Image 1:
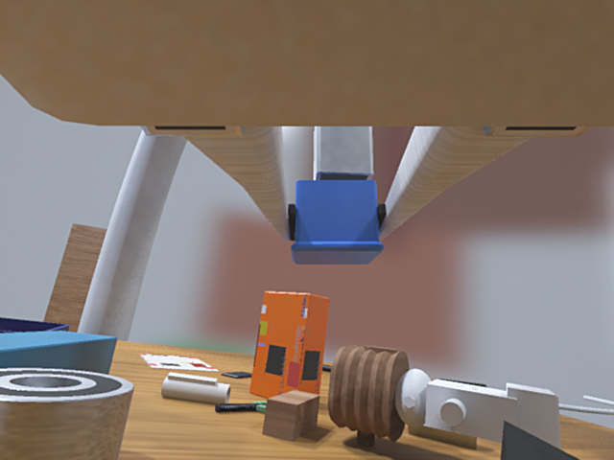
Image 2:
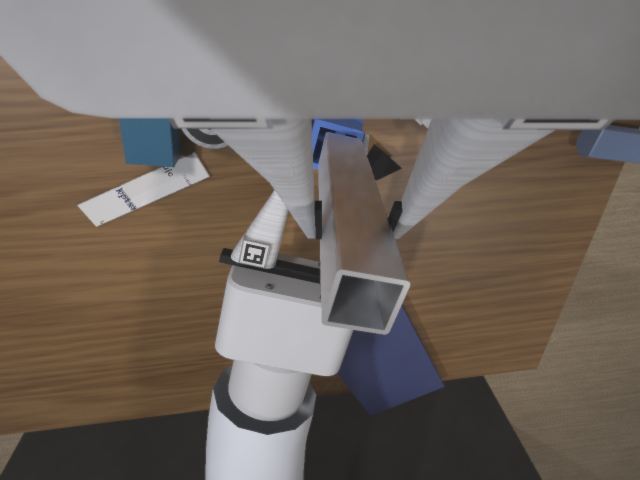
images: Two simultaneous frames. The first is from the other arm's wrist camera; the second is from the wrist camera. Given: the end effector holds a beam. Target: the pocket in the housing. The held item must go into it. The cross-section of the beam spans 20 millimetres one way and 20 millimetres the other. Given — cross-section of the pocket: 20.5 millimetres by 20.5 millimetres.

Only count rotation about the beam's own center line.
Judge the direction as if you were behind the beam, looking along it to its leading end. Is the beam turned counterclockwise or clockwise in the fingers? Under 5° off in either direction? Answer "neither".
Clockwise

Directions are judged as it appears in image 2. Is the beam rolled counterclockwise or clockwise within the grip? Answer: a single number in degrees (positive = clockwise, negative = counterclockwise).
13

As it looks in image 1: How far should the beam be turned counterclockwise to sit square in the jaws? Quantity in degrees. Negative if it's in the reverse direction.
-13
